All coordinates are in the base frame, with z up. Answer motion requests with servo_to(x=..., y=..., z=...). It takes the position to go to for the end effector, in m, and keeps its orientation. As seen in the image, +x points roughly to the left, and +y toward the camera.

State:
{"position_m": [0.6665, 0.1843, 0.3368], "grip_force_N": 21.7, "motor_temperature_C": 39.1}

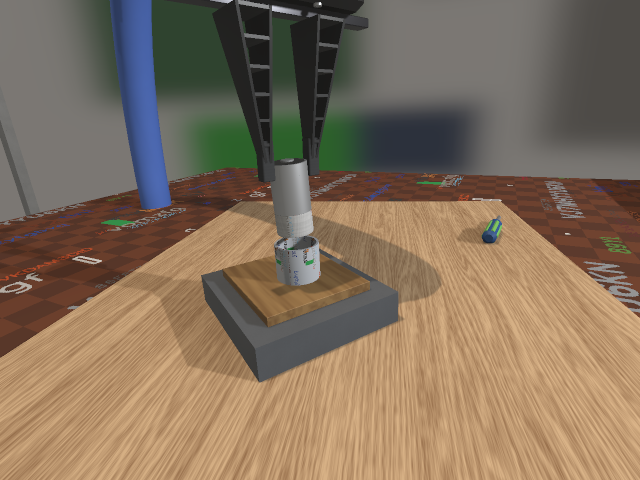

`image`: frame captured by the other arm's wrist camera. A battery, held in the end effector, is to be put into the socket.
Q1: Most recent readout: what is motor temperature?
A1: 39.1 C

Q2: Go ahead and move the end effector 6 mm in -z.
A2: servo_to(x=0.6665, y=0.1843, z=0.3308)
